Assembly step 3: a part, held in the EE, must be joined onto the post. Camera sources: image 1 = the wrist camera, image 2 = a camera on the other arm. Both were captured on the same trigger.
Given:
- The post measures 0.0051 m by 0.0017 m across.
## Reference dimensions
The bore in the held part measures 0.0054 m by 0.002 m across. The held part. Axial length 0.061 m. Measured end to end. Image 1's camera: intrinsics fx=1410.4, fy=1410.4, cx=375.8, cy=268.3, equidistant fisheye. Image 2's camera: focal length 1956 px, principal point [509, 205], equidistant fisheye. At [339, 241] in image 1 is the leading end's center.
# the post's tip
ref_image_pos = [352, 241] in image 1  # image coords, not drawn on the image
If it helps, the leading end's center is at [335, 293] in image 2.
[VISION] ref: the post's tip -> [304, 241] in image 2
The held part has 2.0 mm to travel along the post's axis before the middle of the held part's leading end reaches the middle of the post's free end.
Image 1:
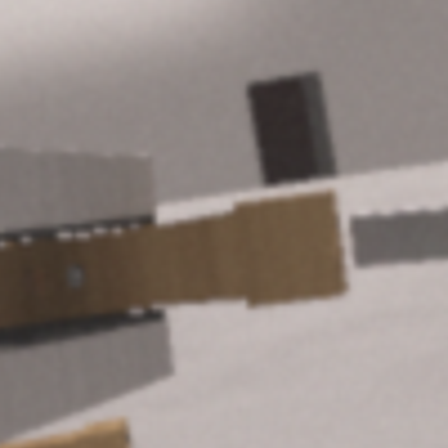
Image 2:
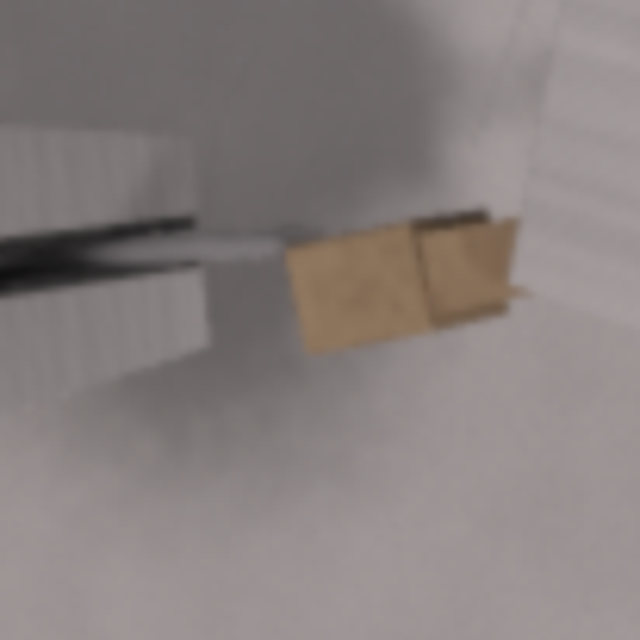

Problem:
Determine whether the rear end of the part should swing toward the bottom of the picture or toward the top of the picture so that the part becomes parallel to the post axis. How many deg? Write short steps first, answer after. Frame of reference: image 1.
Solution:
Leading end at [339, 241]
30 mm back along its center line: [38, 280]
If it were straight, that would be at [52, 268]
The difference has a component of 10.6 px toward the bottom of the picture
At about 10.05 px/mm, that's 10.6 / 10.05 = 1.1 mm
Its rear end leans asin(1.1 / 30) = 2° that way, so its leading end points toward the top of the picture
Final answer: 2 deg up
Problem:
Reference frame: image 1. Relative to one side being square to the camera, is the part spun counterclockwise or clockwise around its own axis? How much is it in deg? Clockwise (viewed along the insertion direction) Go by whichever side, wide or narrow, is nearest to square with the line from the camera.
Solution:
2 deg clockwise
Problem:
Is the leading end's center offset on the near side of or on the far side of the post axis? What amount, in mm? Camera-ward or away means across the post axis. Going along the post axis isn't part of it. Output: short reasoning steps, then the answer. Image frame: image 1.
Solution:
Image 1: leading end at [339, 241], post at [352, 241]
Image 2: leading end at [335, 293], post at [304, 241]
Let g be the gap along the axis, d the offset away from image 1's camera, and s the offset downward in image 1
s ≈ -0.1 mm
In image 1 it looks 1.2 mm out along the axis: 0.97 g - 0.23 d = 1.2
In image 2 it looks 3.3 mm across the axis (down is positive): 1.0 d - 0.1 s = 3.3
Solving: g = 2.0 mm, d = 3.3 mm
Final answer: 3.3 mm to the far side
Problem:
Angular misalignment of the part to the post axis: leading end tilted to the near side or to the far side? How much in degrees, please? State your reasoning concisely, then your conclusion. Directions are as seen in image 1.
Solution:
Leading end at [339, 241]
30 mm back along its center line: [38, 280]
If it were straight, that would be at [52, 268]
The difference has a component of 18.2 px to the near side
At about 4.34 px/mm, that's 18.2 / 4.34 = 4.2 mm
Its rear end leans asin(4.2 / 30) = 8° that way, so its leading end points to the far side
Final answer: 8 deg to the far side
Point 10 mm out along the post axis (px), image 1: [249, 250]
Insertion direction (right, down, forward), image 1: [0.97, -0.08, -0.22]
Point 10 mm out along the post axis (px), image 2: [441, 235]
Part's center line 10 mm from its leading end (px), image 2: [474, 265]
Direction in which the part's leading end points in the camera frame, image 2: [-0.87, 0.19, 0.45]
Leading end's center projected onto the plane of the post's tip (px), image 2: [309, 294]
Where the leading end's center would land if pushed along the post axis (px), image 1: [360, 239]
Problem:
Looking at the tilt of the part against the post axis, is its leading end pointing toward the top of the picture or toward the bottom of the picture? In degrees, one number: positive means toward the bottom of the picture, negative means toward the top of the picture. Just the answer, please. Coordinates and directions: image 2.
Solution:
+8
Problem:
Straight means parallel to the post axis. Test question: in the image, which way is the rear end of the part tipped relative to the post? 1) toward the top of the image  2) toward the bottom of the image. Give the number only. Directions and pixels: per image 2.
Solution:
1
